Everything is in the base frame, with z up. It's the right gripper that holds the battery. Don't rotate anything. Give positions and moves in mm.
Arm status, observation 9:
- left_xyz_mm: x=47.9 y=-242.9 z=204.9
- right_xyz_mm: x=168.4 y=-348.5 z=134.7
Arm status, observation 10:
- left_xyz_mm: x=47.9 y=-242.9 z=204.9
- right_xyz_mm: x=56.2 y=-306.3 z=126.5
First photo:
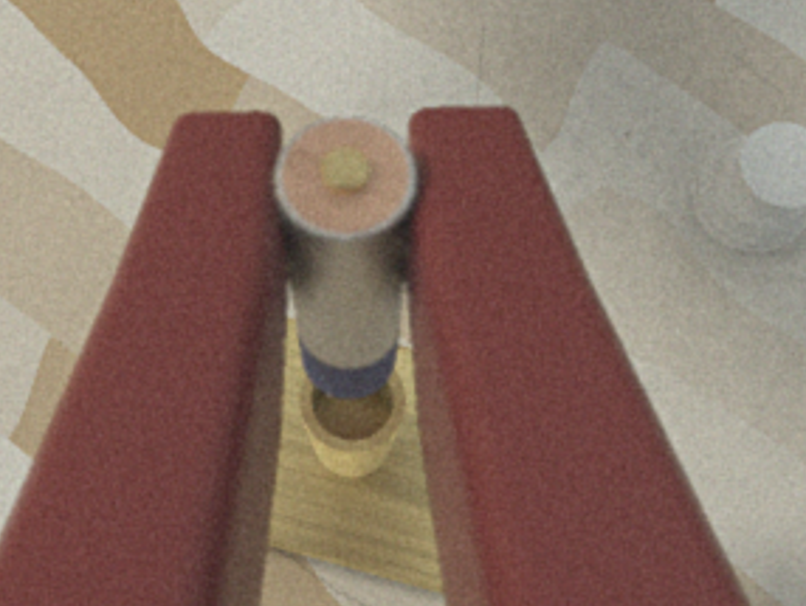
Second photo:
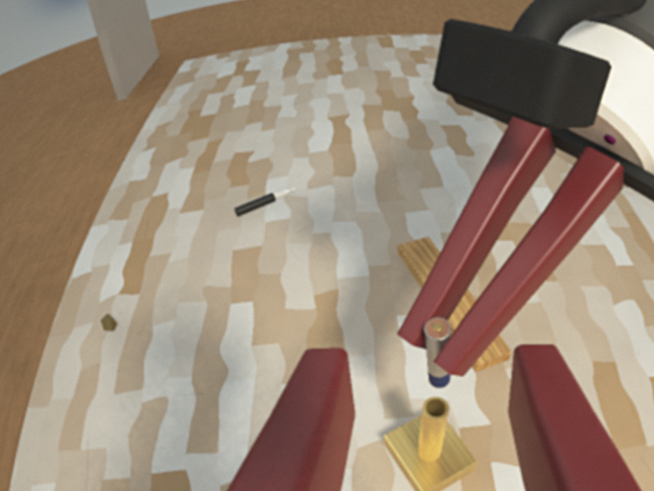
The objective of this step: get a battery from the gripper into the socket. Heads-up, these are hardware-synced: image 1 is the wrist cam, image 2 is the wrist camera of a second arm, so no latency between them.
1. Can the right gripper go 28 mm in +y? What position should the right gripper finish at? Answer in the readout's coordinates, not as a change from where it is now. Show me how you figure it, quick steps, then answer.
Now at x=56.2 y=-306.3 z=126.5
Move by x=0.0 y=28.0 z=0.0
x: 56.2 + 0.0 = 56.2
y: -306.3 + 28.0 = -278.3
z: 126.5 + 0.0 = 126.5
Answer: x=56.2 y=-278.3 z=126.5
